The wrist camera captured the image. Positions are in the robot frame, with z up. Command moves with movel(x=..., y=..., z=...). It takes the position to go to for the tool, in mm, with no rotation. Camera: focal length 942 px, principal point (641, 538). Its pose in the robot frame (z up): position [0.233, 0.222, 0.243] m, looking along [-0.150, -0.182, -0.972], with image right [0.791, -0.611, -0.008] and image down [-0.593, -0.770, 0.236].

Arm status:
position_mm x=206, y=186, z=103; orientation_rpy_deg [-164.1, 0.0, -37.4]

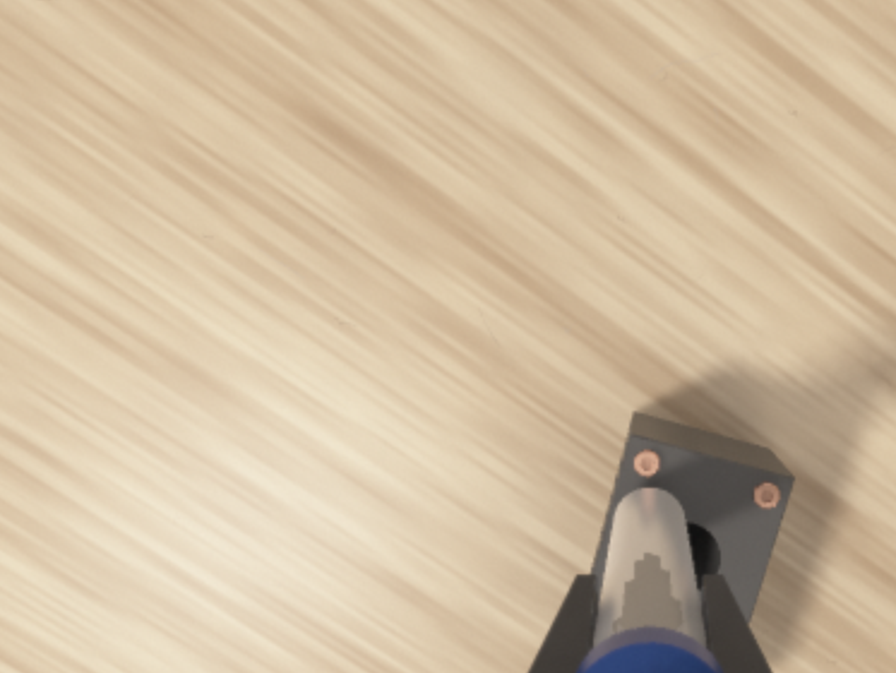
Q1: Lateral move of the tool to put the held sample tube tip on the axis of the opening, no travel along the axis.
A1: movel(x=206, y=173, z=103)
